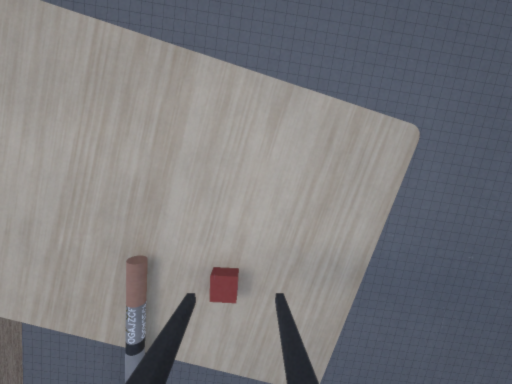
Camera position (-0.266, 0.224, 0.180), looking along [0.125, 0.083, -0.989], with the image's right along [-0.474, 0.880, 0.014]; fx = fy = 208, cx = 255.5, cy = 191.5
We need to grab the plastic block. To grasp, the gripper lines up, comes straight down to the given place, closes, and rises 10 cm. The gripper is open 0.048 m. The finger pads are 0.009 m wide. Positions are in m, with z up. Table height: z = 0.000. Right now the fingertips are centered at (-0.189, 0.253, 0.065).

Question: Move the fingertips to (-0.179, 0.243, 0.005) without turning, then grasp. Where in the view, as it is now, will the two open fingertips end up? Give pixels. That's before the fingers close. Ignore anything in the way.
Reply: (199, 258) and (253, 258)

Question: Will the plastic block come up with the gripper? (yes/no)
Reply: no

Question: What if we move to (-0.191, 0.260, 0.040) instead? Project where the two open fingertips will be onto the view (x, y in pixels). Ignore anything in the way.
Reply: (215, 277) and (281, 277)

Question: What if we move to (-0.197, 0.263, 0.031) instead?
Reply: (225, 265) and (287, 265)

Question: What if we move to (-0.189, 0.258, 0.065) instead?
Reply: (202, 301) and (281, 301)

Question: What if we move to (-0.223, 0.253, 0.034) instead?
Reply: (228, 232) and (293, 232)
